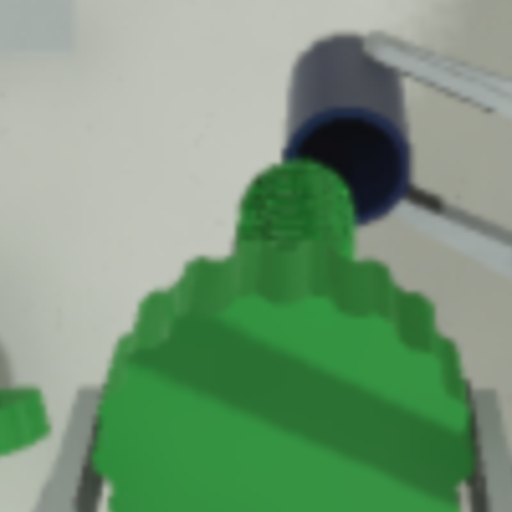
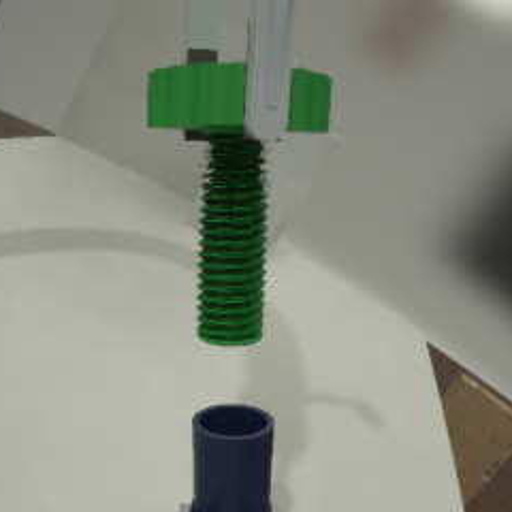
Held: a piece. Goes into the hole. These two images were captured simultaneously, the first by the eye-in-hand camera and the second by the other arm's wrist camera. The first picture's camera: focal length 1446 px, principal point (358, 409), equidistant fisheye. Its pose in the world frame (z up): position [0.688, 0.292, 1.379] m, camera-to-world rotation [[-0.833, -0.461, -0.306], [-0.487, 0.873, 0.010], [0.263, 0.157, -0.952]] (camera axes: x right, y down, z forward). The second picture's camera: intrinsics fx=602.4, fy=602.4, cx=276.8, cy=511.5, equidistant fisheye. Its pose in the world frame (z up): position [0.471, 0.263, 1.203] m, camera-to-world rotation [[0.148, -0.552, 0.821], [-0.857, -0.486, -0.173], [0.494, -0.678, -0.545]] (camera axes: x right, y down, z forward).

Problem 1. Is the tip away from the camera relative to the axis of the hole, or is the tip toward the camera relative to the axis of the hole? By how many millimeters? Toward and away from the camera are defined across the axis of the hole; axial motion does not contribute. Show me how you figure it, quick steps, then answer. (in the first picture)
The first picture: tip at (296, 211), hole at (347, 168)
The second picture: tip at (229, 336), hole at (233, 420)
Let g be the gap along the axis, d the offset away from the first picture's camera, and s the offset to the right in the first picture
s ≈ -9.0 mm
In the first picture it looks 7.2 mm out along the axis: 0.38 g + 0.92 d + 0.04 s = 7.2
In the second picture it looks 24.8 mm out along the axis: 0.9 g - 0.15 d - 0.41 s = 24.8
Solving: g = 23.2 mm, d = -1.4 mm
Answer: toward, 1.4 mm
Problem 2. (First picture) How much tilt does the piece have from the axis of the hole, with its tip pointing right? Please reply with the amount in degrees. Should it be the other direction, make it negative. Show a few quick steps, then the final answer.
Tip at (296, 211)
50 mm back along its center line: (288, 358)
If it were straight, that would be at (288, 358)
The difference has a component of 0.0 px right
At about 7.12 px/mm, that's 0.0 / 7.12 = 0.0 mm
Its tail end leans asin(0.0 / 50) = 0° that way
Answer: 0
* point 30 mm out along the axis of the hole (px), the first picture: (349, 237)
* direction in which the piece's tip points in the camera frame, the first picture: [-0.02, -0.53, 0.85]
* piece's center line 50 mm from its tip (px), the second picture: (235, 166)
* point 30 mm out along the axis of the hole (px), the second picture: (236, 323)
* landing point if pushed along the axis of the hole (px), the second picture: (228, 408)
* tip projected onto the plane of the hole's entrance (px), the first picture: (299, 159)
